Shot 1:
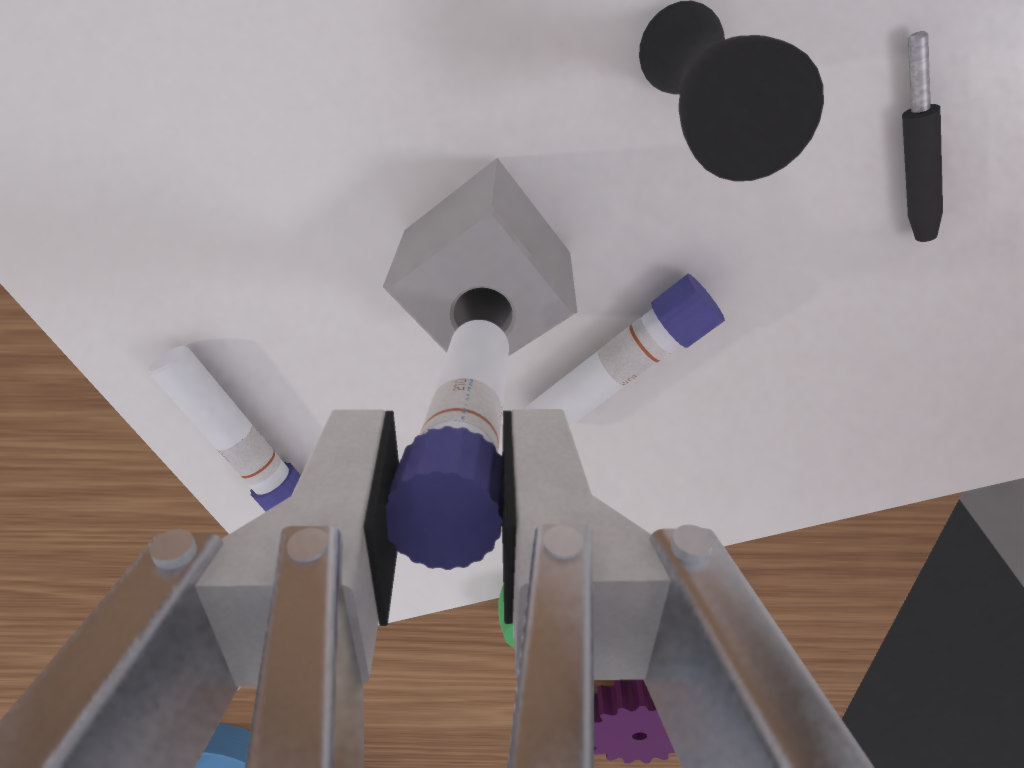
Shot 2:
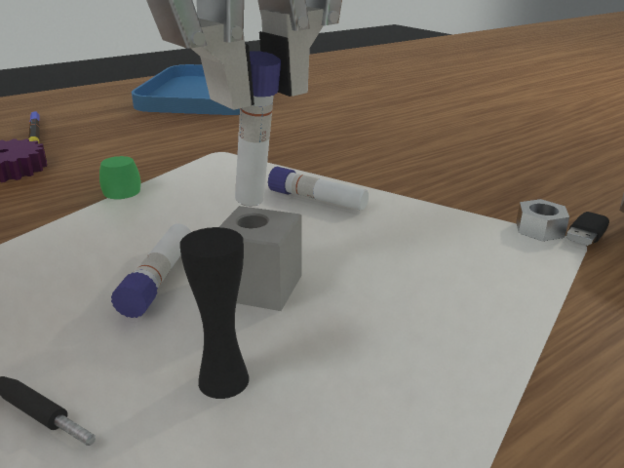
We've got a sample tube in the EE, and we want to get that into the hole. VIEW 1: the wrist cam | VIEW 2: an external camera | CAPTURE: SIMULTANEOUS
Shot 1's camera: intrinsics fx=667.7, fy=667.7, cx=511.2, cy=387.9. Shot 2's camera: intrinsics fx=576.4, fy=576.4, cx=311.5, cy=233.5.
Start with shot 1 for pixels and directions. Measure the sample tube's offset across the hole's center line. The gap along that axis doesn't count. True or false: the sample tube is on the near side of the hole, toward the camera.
False
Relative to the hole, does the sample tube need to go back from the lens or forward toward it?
Forward toward the lens, 2.1 mm.
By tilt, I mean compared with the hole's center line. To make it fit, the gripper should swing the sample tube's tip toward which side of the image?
Left
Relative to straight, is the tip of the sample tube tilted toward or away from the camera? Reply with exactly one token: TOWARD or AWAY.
AWAY
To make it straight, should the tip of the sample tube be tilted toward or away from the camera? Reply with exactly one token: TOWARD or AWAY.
TOWARD
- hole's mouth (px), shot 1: (482, 316)
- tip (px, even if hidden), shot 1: (480, 346)
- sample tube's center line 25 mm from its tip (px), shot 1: (470, 392)
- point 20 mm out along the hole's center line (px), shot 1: (477, 361)
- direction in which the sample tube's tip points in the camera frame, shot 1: [0.04, -0.42, 0.91]
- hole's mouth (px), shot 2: (252, 220)
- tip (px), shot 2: (249, 199)
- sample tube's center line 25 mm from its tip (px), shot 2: (252, 151)
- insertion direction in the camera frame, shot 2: [-0.01, 0.88, 0.47]
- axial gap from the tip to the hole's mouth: 10.2 mm
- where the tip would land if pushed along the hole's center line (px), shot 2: (250, 218)
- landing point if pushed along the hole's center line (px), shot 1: (482, 323)
